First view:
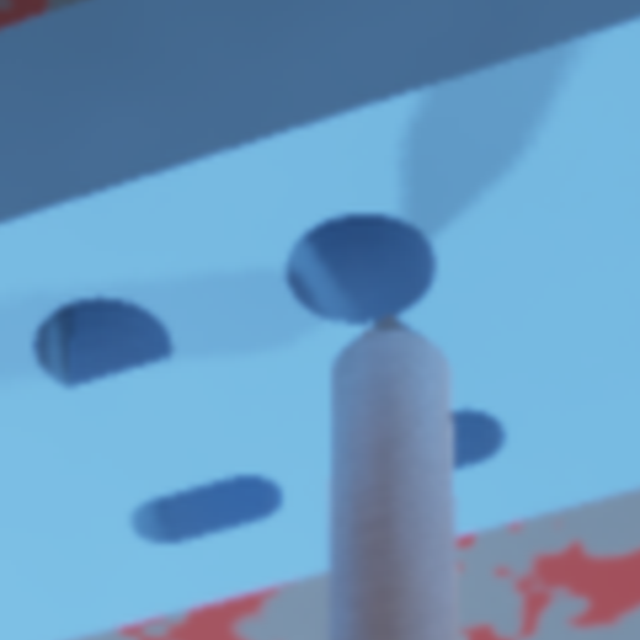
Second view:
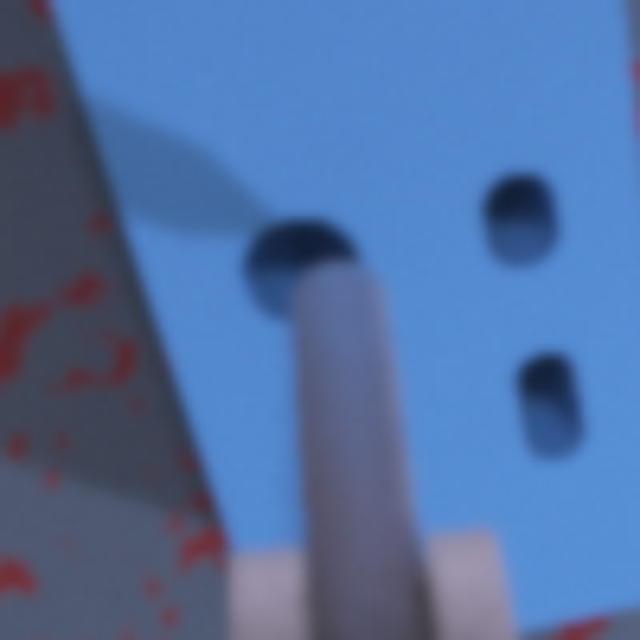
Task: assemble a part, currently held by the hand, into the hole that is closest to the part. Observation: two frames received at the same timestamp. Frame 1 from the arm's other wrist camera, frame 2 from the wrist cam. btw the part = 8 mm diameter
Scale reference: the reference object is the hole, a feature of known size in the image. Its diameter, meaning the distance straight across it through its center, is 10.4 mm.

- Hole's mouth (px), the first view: [361, 269]
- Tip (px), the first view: [389, 325]
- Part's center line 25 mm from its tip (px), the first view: [393, 606]
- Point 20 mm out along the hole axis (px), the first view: [378, 489]
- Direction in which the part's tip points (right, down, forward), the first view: [0.01, -0.76, 0.65]
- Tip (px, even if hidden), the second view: [336, 272]
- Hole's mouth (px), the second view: [302, 272]
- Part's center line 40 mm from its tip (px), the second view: [368, 601]
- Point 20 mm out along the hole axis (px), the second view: [321, 403]
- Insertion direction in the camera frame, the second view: [-0.11, -0.65, 0.75]
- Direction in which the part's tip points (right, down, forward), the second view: [-0.08, -0.69, 0.72]
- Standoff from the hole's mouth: 3 mm
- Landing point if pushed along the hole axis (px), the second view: [333, 255]
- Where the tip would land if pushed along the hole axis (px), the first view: [387, 294]
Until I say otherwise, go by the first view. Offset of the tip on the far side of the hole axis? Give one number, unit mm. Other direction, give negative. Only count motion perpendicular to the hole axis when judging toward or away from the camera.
3
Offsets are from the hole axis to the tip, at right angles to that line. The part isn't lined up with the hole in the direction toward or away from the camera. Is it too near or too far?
Too far
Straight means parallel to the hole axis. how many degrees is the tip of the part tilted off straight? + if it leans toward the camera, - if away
-2°
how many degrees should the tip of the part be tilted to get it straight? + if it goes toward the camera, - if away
+2°
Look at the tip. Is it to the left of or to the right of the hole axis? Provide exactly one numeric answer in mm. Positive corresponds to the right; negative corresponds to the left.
2
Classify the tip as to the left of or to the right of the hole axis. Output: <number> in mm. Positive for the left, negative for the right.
-2
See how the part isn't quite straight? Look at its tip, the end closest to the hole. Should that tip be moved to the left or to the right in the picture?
Left
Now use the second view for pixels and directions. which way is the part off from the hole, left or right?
right
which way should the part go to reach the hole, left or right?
left
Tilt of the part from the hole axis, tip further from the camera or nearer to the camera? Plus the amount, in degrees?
Nearer, 3°
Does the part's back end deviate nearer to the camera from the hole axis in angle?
No
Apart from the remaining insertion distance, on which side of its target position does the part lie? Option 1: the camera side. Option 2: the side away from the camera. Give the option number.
1
